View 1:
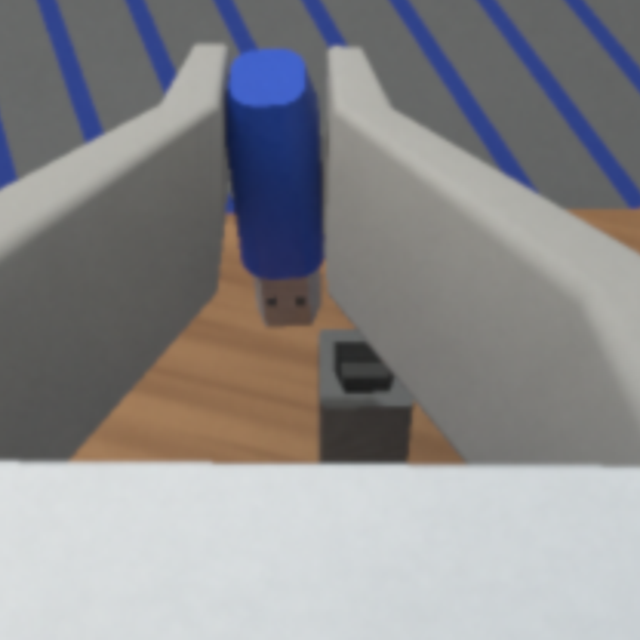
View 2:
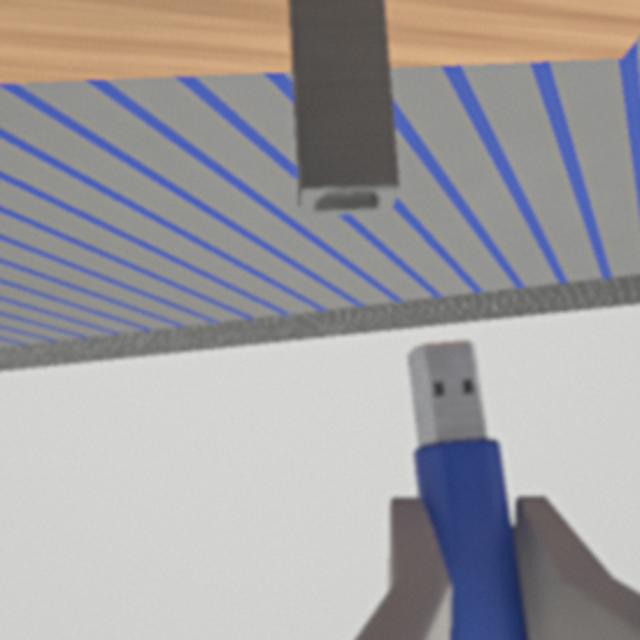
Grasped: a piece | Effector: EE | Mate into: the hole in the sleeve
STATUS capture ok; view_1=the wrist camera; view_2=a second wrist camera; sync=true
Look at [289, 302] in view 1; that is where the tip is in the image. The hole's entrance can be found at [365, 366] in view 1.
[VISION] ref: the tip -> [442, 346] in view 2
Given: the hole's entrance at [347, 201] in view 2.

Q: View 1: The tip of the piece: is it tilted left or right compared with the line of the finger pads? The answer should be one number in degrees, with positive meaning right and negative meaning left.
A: +4

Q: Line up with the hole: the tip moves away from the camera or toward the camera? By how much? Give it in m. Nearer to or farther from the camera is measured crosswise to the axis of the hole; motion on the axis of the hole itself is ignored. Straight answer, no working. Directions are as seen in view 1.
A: 0.0035 m away

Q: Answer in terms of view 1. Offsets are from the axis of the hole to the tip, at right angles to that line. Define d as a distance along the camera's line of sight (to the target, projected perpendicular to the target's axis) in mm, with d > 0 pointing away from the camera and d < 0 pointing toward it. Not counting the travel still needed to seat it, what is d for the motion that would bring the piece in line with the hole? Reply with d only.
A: 3.5

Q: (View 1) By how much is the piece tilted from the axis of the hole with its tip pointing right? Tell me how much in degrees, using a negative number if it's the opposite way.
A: +2

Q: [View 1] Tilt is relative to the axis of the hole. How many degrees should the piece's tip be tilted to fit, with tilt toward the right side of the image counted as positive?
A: -2°
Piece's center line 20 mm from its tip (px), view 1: [279, 203]
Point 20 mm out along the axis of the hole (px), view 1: [370, 280]
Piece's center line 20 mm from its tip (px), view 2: [464, 511]
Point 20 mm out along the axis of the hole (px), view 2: [357, 352]
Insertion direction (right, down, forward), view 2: [-0.04, -0.97, 0.25]
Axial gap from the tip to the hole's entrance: 0.0201 m
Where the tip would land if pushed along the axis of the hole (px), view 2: [428, 191]
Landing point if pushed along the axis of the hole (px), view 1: [290, 388]
